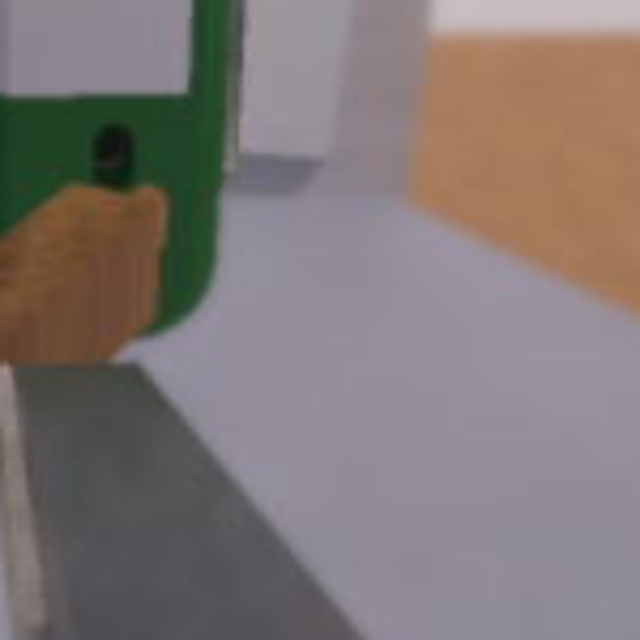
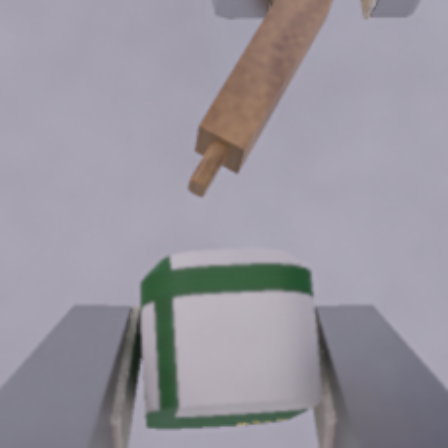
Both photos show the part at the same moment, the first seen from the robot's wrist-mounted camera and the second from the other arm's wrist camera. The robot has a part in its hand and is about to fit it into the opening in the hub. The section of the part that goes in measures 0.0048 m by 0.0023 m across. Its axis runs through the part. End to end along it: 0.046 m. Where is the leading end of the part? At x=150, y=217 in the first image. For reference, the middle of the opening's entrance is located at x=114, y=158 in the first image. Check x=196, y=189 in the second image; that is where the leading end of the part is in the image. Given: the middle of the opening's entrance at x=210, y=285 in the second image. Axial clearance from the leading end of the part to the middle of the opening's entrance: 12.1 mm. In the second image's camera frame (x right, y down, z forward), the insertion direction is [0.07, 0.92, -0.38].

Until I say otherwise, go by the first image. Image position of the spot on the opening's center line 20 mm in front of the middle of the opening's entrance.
x=150, y=274
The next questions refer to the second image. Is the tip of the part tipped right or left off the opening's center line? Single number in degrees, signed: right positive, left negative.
-32
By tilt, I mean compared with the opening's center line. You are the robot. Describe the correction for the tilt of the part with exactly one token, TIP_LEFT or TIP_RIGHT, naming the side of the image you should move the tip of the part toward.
TIP_RIGHT
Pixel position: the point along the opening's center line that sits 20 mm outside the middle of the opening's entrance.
x=200, y=131
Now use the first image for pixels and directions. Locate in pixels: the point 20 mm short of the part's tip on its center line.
x=11, y=341
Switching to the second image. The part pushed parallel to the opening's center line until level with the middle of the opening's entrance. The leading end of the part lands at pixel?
x=202, y=285
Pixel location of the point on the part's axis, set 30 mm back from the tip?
x=301, y=9
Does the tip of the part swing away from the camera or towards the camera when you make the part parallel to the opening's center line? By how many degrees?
away, 4°
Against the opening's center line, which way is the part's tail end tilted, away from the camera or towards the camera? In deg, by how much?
away, 4°
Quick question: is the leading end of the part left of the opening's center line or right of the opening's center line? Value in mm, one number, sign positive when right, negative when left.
-1.0
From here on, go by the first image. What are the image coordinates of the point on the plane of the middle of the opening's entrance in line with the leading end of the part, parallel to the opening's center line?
x=128, y=151
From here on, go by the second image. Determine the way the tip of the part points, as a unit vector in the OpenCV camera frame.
[-0.47, 0.79, -0.39]
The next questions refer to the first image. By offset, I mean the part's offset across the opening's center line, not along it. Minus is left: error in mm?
1.2 mm
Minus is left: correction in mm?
-1.2 mm
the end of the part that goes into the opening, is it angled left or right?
right
